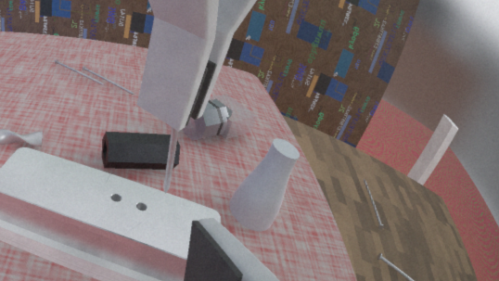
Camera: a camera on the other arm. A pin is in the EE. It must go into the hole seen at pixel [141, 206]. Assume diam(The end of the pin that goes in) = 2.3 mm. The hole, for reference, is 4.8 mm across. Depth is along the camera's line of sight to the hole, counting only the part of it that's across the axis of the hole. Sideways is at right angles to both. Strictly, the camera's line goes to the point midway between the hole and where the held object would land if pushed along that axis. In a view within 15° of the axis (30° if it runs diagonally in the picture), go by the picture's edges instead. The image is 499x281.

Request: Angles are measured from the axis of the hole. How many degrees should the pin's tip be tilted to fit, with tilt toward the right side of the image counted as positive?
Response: -7°
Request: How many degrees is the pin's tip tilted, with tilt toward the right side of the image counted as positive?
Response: 7°
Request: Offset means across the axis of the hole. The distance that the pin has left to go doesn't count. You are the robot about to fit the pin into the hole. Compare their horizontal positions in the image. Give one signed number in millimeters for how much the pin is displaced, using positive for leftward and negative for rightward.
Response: -7 mm
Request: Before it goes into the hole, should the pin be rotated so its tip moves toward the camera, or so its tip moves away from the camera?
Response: It should be rotated so its tip moves toward the camera.
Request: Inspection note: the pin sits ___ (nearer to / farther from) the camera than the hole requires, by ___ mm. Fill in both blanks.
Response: Nearer to, 7 mm
